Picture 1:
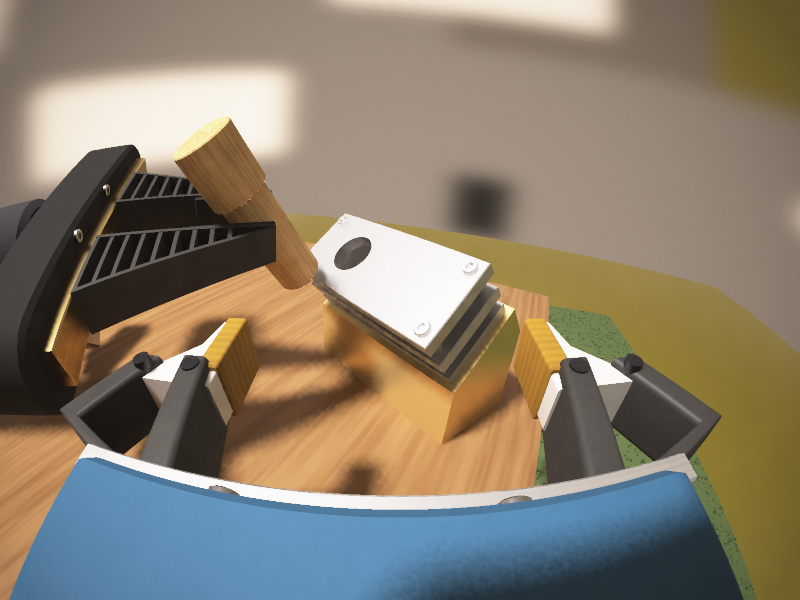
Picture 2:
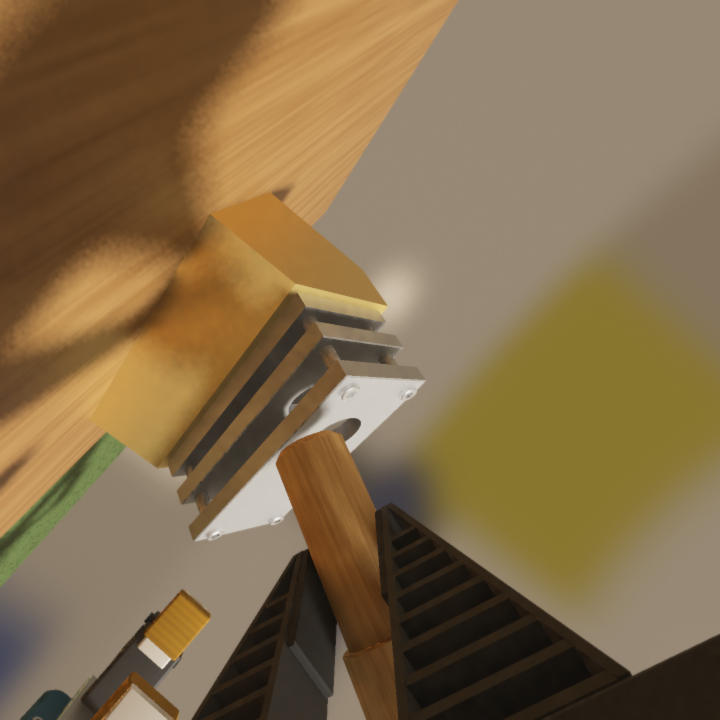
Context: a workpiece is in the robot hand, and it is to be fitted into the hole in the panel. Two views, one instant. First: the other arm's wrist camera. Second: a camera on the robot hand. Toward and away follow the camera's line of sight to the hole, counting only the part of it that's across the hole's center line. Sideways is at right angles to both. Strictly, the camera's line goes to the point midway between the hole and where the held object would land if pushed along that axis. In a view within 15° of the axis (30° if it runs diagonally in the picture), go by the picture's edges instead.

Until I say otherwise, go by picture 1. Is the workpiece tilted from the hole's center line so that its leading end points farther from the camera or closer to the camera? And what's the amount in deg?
farther, 7°
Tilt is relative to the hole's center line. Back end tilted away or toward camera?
toward
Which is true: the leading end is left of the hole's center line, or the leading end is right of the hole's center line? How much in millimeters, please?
left, 25 mm
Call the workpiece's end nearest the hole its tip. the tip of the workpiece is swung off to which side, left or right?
left
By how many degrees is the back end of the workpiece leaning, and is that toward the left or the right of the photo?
5°, toward the right.
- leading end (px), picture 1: (300, 274)
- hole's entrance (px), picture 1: (352, 252)
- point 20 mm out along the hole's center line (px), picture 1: (330, 223)
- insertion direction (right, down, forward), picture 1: [0.40, 0.56, 0.73]
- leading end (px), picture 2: (306, 443)
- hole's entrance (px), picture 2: (334, 436)
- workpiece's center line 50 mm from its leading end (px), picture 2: (383, 625)
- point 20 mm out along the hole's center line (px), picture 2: (362, 488)
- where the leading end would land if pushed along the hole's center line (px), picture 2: (296, 422)
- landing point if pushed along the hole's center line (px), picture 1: (309, 283)
